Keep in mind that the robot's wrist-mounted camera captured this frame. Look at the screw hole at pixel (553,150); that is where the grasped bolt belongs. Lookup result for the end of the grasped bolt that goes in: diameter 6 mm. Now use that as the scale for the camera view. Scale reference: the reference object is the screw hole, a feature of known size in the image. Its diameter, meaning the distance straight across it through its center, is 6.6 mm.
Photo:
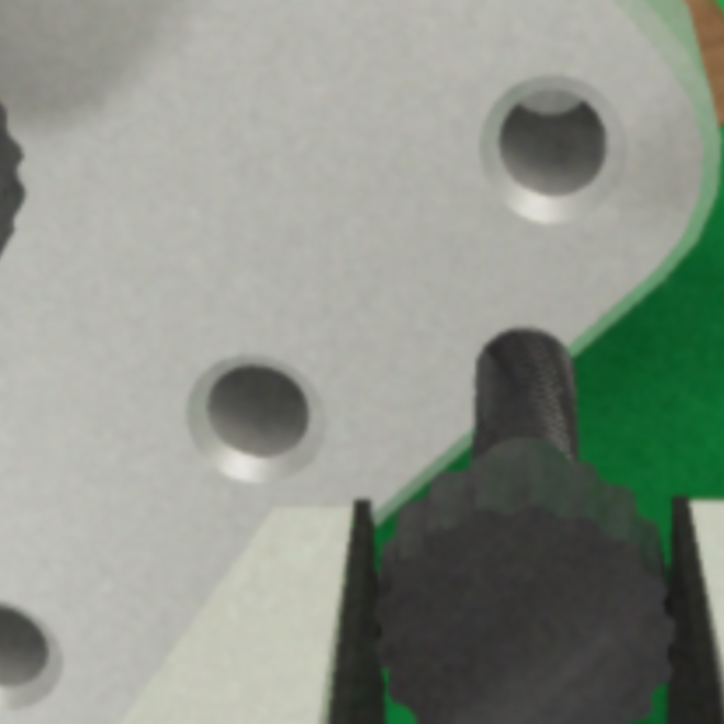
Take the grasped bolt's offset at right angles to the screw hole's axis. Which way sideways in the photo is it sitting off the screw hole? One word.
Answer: left

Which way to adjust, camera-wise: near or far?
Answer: Near.
